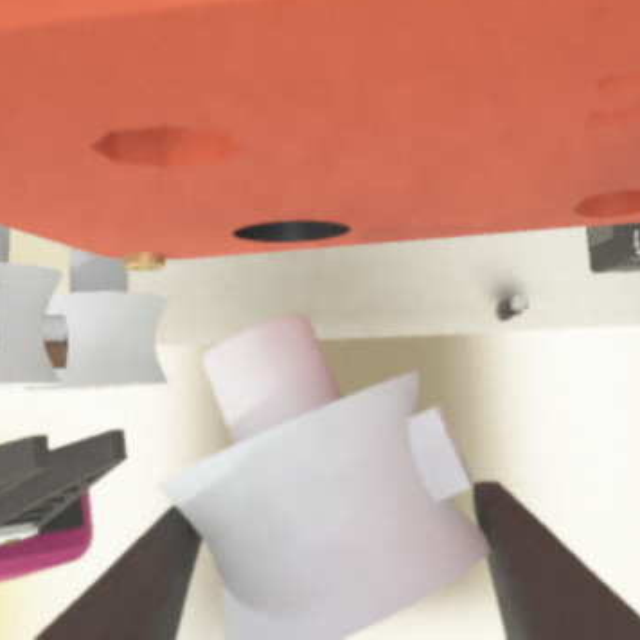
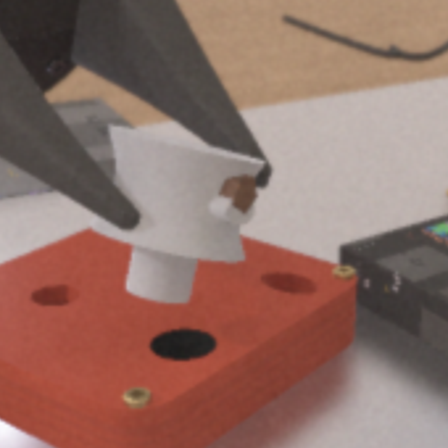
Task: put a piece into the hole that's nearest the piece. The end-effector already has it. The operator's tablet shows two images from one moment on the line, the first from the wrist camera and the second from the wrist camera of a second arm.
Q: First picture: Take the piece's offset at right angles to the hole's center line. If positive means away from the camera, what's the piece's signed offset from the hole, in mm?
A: -1.6 mm

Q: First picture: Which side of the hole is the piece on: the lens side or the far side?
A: the lens side

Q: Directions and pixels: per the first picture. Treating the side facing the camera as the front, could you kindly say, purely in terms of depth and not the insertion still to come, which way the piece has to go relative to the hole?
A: Toward the back

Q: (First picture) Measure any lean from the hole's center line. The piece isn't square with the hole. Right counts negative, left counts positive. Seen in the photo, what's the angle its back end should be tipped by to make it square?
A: 20°

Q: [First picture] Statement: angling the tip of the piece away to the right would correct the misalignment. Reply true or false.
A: true

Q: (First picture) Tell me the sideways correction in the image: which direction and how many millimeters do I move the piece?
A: Right, 5.3 mm

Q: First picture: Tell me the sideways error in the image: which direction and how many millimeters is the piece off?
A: Left, 5.3 mm

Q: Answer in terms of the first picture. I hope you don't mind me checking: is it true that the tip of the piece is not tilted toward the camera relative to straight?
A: Yes

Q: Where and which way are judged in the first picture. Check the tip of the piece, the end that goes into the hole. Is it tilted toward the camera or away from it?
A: Away from it

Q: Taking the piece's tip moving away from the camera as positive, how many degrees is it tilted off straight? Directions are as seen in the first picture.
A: 5°
